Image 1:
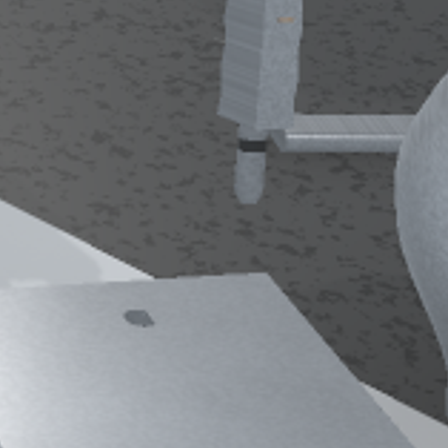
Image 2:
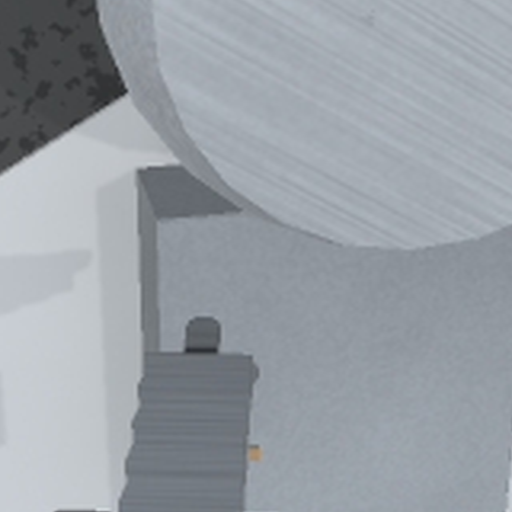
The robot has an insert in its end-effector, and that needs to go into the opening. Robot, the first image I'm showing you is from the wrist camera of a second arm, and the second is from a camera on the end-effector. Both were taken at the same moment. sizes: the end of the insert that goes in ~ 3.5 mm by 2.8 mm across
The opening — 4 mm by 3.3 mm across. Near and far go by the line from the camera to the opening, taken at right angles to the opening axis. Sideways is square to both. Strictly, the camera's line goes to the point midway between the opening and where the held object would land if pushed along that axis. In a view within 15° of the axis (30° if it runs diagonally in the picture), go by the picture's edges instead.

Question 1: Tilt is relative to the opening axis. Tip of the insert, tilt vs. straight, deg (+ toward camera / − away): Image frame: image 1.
13°
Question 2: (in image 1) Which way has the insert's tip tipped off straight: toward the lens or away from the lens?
Toward the lens, by 13°.
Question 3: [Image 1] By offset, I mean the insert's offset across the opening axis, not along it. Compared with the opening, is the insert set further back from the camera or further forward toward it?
Further back
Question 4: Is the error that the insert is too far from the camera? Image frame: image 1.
Yes
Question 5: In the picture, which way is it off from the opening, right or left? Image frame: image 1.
right
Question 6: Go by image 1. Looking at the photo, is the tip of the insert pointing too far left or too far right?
It's pointing too far right.
